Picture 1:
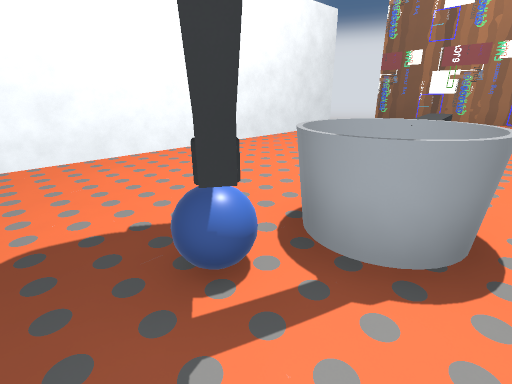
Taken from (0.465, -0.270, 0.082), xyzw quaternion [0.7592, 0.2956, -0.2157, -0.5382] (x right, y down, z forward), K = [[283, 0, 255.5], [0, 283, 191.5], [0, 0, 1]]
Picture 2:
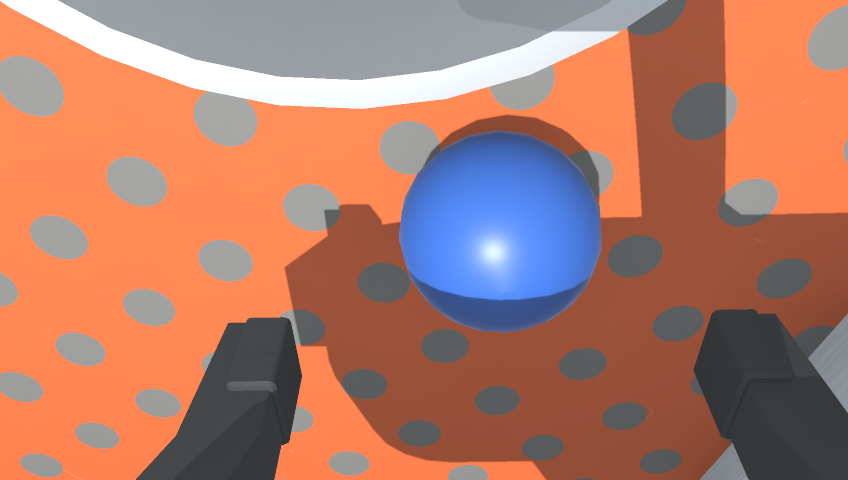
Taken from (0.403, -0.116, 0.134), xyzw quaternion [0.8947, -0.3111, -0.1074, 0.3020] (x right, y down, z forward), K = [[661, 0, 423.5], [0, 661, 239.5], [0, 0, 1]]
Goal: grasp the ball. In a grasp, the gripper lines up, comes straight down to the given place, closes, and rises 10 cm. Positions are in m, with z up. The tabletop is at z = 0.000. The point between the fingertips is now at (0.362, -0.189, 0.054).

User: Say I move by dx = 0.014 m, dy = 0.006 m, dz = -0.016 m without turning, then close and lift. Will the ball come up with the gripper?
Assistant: No
